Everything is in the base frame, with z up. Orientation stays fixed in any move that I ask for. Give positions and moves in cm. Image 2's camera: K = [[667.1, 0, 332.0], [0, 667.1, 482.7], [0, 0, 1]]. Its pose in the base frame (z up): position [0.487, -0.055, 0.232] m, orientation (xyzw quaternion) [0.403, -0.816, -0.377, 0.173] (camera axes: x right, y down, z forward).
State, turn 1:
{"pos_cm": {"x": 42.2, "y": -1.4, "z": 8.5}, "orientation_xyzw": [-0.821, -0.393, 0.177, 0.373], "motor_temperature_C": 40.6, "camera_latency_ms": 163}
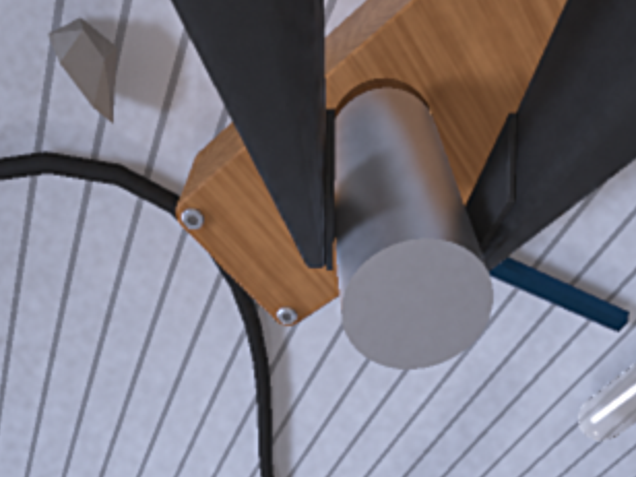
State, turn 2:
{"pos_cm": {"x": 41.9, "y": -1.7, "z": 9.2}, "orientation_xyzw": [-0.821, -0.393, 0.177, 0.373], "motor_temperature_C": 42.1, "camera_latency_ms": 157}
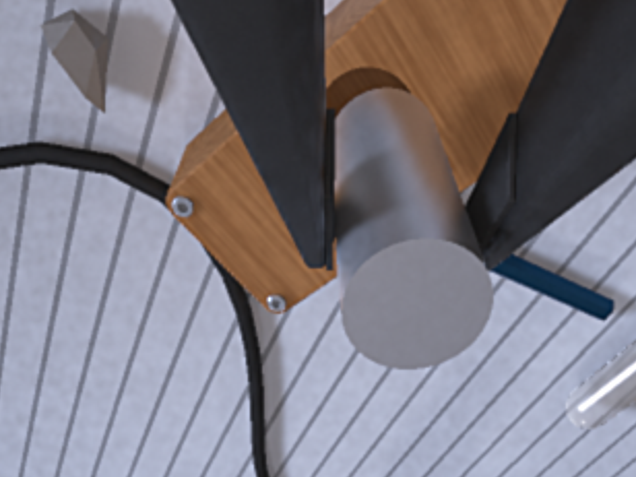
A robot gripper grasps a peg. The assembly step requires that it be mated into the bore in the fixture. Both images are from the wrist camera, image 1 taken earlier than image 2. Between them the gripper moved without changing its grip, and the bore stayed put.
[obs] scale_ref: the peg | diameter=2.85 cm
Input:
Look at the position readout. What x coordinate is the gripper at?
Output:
41.9
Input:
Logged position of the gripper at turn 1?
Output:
{"x": 42.2, "y": -1.4, "z": 8.5}
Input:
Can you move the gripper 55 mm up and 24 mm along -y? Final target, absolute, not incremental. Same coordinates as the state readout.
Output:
{"x": 41.9, "y": -4.1, "z": 14.7}
